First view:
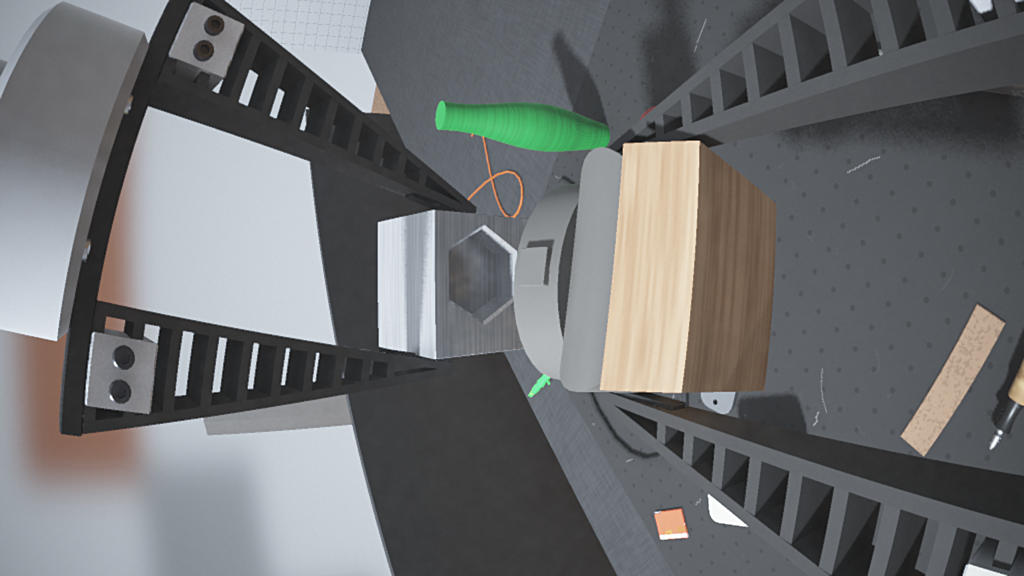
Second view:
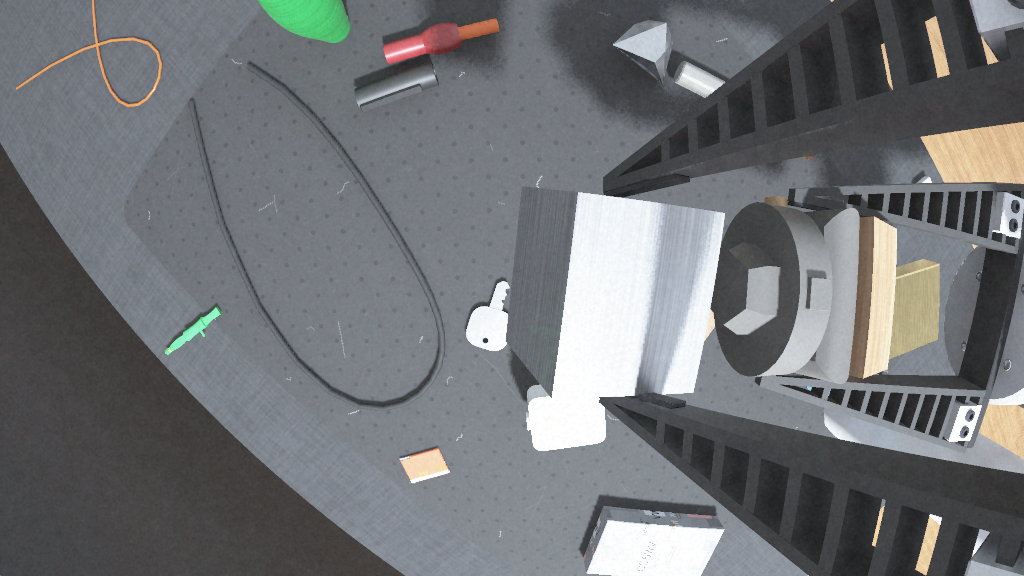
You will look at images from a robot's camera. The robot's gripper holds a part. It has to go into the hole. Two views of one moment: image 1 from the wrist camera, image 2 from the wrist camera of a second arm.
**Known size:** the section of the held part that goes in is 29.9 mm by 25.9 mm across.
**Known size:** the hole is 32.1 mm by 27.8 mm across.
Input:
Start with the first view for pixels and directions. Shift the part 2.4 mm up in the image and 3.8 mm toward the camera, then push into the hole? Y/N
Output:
No. Roll the part 10° counterclockwise, as seen from its back end. Then make that move, and guide it straight in.
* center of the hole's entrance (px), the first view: (484, 274)
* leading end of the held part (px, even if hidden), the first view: (542, 281)
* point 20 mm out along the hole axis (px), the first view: (523, 274)
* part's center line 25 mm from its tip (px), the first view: (604, 281)
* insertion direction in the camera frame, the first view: [-0.65, -0.01, 0.76]
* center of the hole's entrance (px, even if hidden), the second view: (671, 278)
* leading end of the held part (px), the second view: (726, 287)
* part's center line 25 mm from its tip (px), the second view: (779, 291)
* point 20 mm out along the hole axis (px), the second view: (724, 282)
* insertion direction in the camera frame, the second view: [-0.96, -0.05, -0.27]
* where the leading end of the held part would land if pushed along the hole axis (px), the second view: (663, 283)
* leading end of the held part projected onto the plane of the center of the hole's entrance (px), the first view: (493, 281)

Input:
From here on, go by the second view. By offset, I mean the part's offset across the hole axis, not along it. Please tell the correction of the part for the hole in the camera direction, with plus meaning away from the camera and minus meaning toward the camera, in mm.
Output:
-4.2 mm
